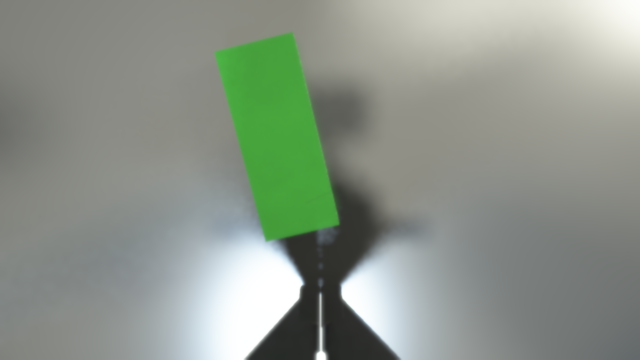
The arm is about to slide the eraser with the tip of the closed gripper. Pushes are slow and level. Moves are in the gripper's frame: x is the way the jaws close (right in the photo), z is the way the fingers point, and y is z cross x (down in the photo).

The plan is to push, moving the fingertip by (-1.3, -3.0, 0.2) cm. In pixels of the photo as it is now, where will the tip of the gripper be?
(277, 206)

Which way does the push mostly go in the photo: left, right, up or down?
up

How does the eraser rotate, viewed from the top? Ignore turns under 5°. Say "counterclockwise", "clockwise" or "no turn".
clockwise

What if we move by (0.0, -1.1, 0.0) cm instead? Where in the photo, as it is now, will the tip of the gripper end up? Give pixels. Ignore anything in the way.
(320, 265)

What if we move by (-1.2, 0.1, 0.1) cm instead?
(283, 300)
